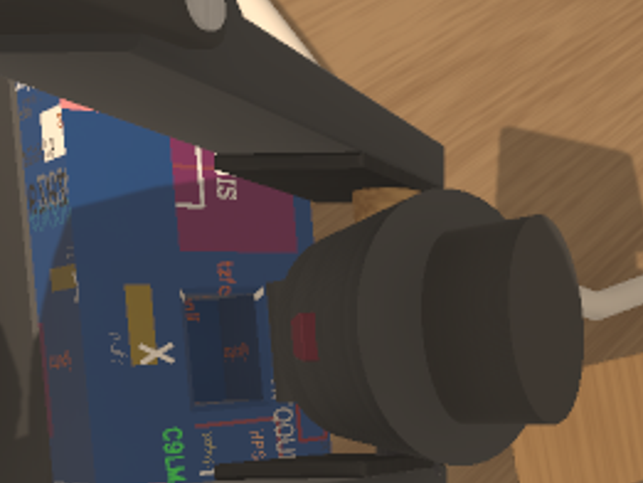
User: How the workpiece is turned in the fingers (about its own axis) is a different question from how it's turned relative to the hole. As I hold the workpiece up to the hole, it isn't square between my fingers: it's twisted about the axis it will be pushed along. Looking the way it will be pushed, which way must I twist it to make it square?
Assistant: Clockwise
